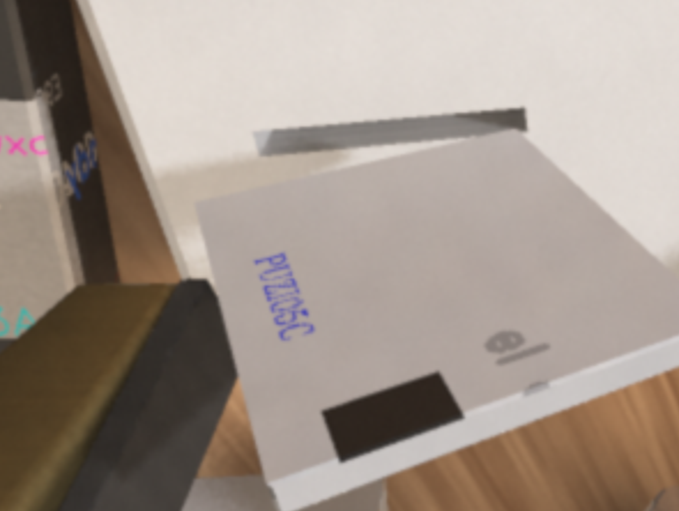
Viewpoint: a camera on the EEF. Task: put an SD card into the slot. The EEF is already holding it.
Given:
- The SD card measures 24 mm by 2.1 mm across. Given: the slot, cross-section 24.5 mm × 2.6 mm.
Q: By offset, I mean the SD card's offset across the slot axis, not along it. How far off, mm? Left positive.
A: 1.3 mm
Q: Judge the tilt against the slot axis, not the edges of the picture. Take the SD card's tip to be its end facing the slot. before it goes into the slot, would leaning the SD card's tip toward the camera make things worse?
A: no
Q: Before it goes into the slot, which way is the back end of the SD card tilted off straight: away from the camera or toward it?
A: The back end is tilted 8° toward the camera.
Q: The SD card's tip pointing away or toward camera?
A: away
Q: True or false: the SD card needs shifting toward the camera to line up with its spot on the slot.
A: False
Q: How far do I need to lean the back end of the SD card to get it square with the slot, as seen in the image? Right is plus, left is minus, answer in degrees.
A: -18°
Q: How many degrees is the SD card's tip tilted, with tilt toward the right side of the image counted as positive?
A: -18°
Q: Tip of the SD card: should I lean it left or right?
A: Right.
